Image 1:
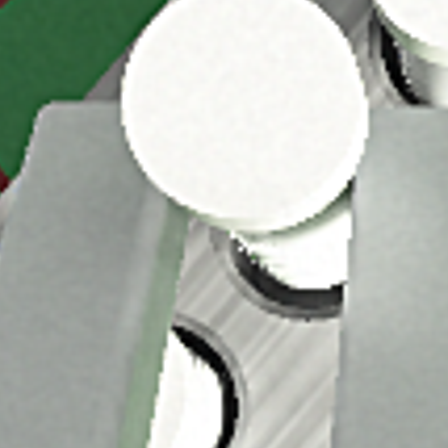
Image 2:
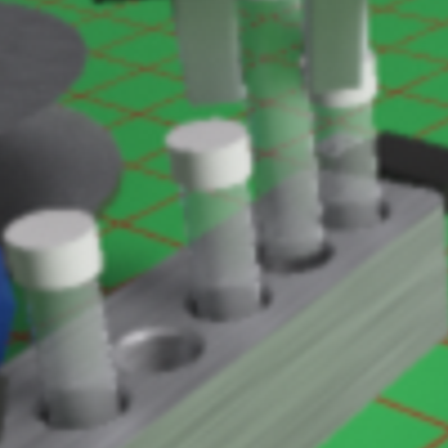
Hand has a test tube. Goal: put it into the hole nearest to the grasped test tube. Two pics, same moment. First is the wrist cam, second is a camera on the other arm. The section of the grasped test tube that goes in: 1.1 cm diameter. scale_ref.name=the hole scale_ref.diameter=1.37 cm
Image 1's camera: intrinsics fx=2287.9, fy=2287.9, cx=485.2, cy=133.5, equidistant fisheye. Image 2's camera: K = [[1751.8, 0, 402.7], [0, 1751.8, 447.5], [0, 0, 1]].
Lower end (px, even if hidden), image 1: [311, 219]
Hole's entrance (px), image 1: [308, 222]
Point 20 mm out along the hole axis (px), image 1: [288, 190]
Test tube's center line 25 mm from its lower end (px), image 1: [284, 174]
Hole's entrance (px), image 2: [291, 254]
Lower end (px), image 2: [292, 247]
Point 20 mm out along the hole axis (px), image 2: [280, 151]
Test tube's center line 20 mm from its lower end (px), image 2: [281, 142]
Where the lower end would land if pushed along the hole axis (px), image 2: [293, 254]
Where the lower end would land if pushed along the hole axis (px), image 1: [312, 221]
